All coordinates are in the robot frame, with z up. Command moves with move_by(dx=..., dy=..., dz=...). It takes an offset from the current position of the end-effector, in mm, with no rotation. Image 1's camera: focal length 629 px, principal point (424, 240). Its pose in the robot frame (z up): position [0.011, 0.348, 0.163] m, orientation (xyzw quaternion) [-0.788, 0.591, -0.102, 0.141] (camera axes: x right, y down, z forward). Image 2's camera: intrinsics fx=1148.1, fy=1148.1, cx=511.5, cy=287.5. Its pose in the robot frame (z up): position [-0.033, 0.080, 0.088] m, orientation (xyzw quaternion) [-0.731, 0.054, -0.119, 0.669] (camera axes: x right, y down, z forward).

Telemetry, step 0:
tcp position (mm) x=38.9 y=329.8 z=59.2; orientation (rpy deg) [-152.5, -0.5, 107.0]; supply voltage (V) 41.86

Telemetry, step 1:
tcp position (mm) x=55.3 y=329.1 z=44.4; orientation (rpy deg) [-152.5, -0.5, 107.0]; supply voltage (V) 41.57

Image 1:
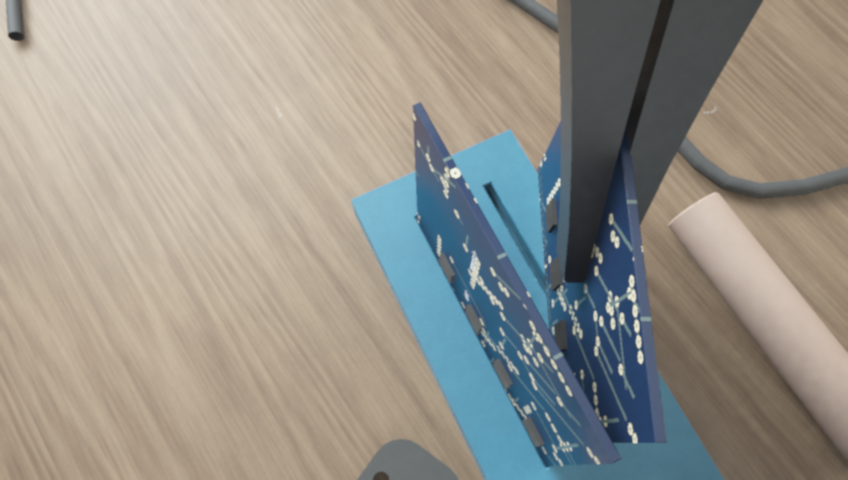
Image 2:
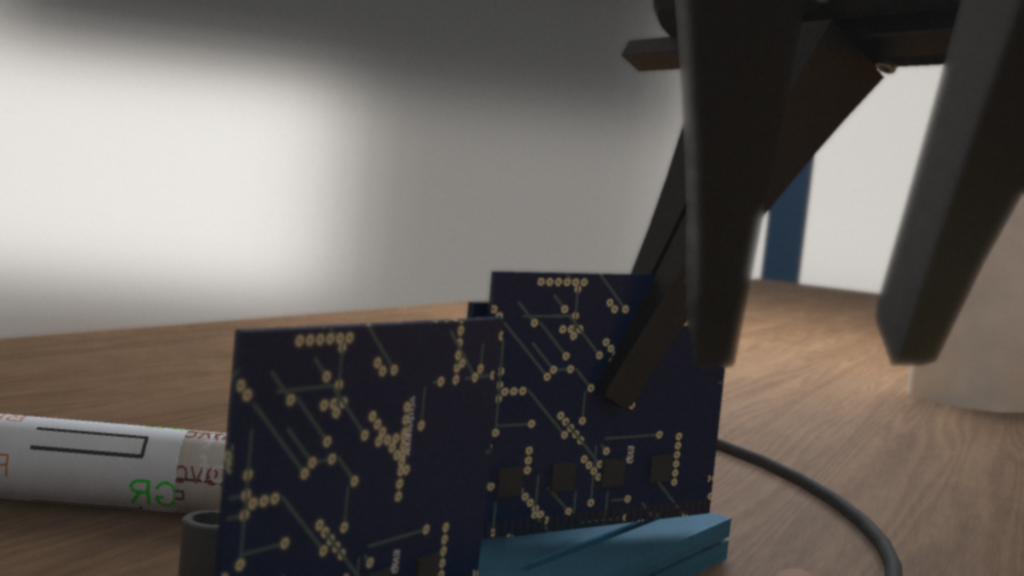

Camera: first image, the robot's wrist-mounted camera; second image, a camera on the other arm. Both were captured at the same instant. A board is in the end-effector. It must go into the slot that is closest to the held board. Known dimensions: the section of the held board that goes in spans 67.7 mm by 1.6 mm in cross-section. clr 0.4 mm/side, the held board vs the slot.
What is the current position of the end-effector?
x=55.3 y=329.1 z=44.4
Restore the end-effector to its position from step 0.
move_by(dx=-16.4, dy=0.7, dz=14.8)
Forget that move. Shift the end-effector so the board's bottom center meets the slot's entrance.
move_by(dx=1.1, dy=-0.9, dz=-2.7)
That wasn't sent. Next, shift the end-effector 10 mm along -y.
move_by(dx=0.0, dy=-10.0, dz=0.0)
